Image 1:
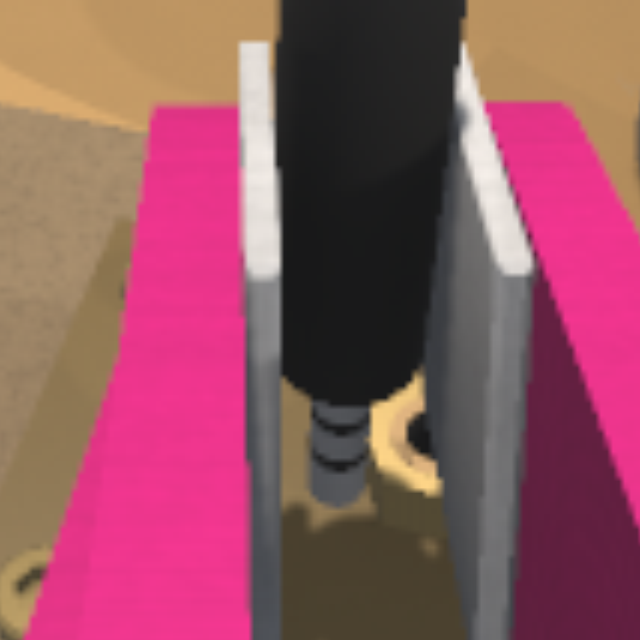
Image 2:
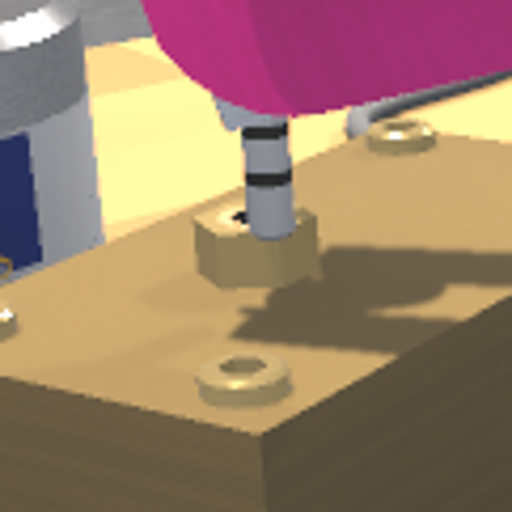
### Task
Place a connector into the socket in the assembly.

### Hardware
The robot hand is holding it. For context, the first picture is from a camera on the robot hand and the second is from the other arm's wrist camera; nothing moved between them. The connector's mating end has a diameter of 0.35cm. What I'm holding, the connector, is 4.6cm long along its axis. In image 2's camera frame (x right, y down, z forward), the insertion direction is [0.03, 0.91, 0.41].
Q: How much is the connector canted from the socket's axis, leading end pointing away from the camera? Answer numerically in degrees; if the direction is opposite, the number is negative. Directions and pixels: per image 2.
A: -0.2
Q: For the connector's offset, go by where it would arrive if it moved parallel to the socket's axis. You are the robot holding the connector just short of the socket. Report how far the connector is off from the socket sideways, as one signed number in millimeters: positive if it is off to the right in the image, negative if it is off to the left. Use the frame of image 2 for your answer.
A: +1.2 mm
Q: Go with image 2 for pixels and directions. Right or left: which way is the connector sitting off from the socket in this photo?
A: right
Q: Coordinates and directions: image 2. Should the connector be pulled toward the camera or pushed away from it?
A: pushed
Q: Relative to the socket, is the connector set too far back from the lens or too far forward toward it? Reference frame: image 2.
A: Too far forward toward the lens, 7.6 mm.
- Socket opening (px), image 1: (435, 435)
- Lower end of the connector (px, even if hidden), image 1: (335, 486)
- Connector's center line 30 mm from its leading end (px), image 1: (361, 137)
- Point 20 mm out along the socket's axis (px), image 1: (461, 218)
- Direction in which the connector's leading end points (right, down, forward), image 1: [-0.01, 0.79, 0.61]
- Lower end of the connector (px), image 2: (272, 235)
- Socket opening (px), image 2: (254, 216)
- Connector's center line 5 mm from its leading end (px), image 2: (267, 170)
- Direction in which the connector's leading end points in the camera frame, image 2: [0.02, 0.91, 0.41]
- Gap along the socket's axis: 0.8 mm
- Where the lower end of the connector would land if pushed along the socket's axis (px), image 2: (273, 246)
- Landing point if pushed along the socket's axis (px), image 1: (334, 494)
